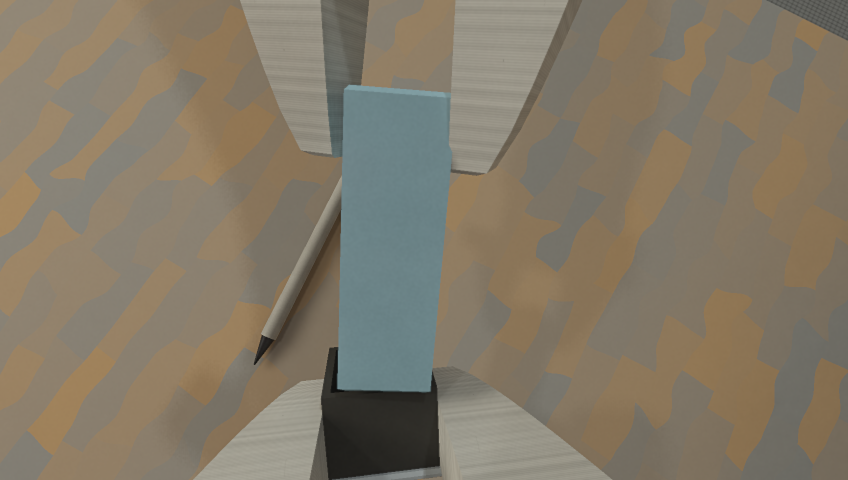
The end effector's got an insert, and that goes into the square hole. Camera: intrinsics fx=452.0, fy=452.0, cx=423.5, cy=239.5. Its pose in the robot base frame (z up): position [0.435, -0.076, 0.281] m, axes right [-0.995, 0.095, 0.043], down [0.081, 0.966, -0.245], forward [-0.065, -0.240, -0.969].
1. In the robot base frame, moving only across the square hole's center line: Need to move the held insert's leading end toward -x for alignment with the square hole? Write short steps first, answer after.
Move to the right ≈ -1.7 mm, along [-1.00, 0.01, -0.05]
Move further from the camera ≈ 6.5 mm, along [0.04, -0.44, -0.90]
x: -1.7 × -1.0 + 6.5 × 0.04 = 2.0 mm
Answer: no

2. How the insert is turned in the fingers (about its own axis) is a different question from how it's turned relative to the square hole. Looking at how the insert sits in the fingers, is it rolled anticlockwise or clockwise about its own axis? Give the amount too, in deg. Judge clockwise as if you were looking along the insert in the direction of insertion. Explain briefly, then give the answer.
Across its leading end, its midline runs from (346, 366) to (423, 368)
Square in the fingers, that would run from (350, 358) to (421, 377)
So it's rolled about 23° anticlockwise
Answer: anticlockwise, 23°

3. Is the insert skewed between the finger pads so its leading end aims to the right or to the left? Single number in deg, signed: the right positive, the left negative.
0

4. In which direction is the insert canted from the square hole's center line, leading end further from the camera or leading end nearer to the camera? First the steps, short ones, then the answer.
If it were straight, the insert would be seen about 63° from end-on
It's seen about 57° from end-on
Its back end leans 63 - 57 = 6° nearer to the camera, so its leading end points further from the camera
Answer: further

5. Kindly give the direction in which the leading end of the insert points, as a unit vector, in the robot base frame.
[0.13, 0.84, -0.52]

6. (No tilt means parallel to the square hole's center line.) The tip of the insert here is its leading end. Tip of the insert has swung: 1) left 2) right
1

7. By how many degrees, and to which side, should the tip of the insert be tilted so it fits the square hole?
6° to the right

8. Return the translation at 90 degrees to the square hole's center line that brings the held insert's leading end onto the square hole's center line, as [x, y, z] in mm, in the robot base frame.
[2.0, -2.9, -5.8]

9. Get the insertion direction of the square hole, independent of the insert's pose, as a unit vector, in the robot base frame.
[0.03, 0.90, -0.44]

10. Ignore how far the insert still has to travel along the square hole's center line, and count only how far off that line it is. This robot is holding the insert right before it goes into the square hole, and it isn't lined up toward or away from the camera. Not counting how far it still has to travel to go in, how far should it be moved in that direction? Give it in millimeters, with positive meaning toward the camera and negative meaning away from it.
-6.5 mm
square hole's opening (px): (378, 365)
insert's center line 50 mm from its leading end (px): (396, 164)
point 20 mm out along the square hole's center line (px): (373, 292)
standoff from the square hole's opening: 2.5 mm
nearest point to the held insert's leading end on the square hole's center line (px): (377, 356)
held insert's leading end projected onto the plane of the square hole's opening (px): (385, 376)
